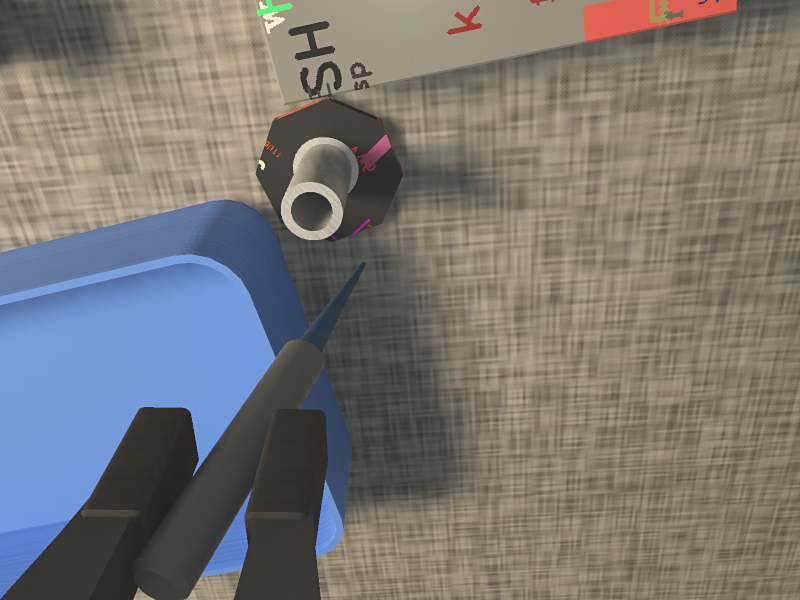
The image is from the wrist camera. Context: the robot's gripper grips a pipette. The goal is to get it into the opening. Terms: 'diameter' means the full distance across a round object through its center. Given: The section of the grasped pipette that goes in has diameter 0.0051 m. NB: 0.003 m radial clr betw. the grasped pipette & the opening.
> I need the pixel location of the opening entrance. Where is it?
(311, 211)
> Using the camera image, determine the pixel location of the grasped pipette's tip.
(363, 263)
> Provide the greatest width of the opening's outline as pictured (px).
42 px
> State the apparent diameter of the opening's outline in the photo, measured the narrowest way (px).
38 px
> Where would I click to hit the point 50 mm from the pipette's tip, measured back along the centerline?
(270, 409)
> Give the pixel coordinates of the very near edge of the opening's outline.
(315, 192)
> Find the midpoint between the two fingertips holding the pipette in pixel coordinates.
(235, 435)
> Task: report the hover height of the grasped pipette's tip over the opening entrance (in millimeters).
29 mm
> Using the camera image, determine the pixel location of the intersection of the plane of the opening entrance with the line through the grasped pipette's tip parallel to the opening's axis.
(369, 215)
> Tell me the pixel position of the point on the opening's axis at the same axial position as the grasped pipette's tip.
(296, 259)
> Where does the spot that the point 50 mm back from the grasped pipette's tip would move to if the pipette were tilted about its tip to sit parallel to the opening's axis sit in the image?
(347, 399)
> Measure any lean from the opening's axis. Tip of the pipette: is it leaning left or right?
Right.
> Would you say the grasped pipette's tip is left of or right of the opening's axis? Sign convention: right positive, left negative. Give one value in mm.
15
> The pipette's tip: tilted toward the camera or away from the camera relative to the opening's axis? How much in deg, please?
Toward, 7.7°
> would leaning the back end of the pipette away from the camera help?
no
